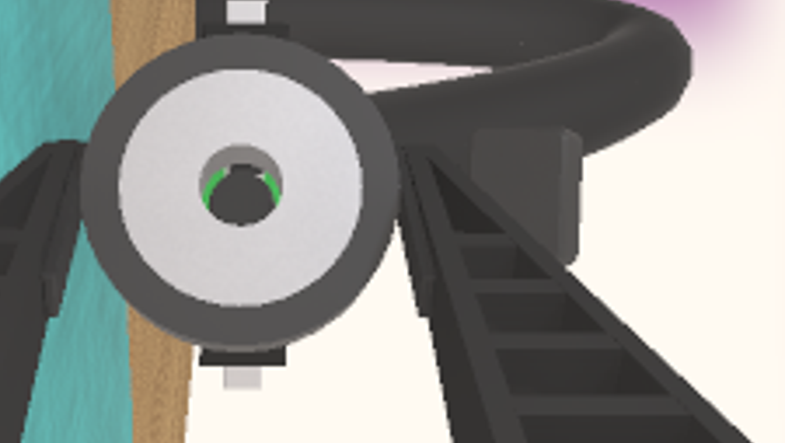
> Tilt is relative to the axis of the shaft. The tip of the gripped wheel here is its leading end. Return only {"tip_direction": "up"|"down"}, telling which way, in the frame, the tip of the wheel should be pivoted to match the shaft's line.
{"tip_direction": "up"}

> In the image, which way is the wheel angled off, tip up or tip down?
Tip down
